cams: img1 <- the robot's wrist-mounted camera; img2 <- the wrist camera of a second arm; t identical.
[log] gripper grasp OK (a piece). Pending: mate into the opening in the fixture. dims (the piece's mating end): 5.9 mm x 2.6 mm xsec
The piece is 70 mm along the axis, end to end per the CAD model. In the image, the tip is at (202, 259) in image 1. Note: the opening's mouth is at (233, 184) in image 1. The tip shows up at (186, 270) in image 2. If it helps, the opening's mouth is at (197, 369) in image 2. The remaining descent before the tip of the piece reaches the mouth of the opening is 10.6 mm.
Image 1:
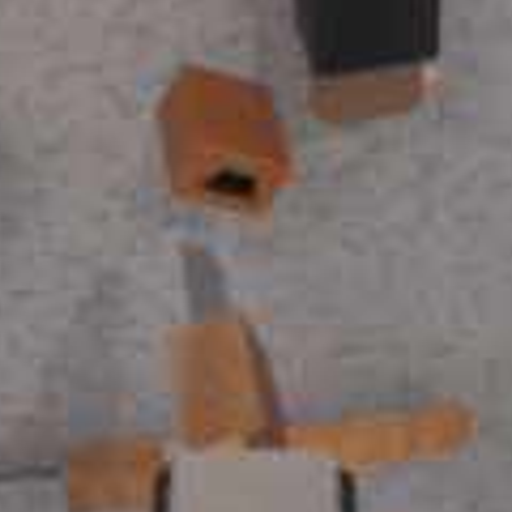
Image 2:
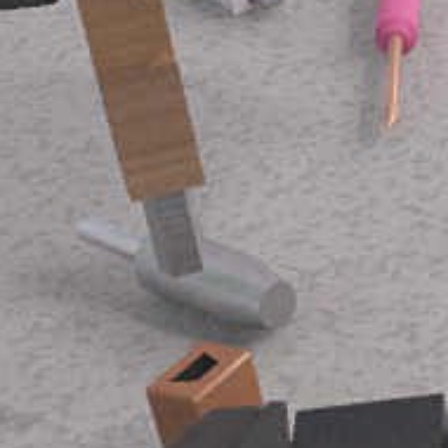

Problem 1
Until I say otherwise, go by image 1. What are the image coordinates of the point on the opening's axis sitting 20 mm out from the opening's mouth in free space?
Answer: (267, 324)
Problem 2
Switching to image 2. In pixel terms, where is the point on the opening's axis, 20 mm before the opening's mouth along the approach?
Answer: (156, 220)
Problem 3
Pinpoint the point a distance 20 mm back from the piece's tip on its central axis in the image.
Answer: (146, 111)
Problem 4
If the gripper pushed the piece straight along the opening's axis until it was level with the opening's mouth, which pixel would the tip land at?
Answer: (207, 346)
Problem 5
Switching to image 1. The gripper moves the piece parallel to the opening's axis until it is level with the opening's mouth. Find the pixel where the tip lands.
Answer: (186, 187)
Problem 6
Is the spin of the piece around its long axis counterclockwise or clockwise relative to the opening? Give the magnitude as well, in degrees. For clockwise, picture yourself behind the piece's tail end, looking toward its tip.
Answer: 41.6 deg clockwise
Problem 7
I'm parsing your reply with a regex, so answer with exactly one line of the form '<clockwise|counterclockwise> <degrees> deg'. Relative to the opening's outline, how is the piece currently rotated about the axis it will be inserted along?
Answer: clockwise 41.6 deg
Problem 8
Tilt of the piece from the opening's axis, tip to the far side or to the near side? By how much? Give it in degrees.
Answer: 0.9 deg to the far side
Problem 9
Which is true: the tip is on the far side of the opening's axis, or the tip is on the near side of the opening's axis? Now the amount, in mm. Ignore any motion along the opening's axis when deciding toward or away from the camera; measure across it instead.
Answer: 1.0 mm to the near side
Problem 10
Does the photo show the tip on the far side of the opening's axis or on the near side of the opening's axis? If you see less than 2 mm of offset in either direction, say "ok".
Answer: ok
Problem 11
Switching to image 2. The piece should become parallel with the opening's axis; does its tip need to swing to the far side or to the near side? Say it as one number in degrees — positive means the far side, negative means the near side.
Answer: 0.9
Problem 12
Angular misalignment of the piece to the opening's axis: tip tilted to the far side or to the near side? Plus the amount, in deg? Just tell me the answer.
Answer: 0.9 deg to the near side
